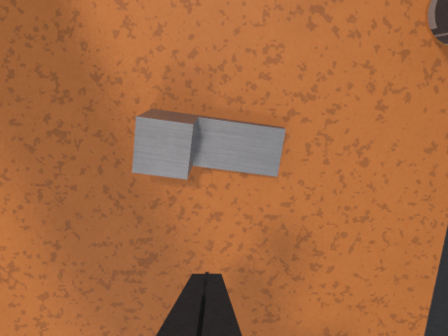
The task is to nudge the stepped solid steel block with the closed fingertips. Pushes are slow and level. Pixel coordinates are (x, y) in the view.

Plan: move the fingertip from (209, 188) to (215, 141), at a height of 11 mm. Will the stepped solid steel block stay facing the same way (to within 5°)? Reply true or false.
false
